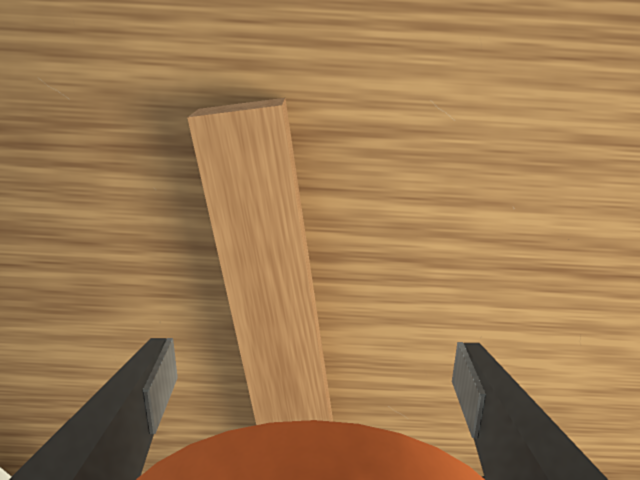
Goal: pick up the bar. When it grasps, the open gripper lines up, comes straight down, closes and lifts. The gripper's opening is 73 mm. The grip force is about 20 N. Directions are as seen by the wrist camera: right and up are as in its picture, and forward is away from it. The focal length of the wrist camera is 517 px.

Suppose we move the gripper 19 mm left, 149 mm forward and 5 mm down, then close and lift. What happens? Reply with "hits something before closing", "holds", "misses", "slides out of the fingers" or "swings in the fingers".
holds
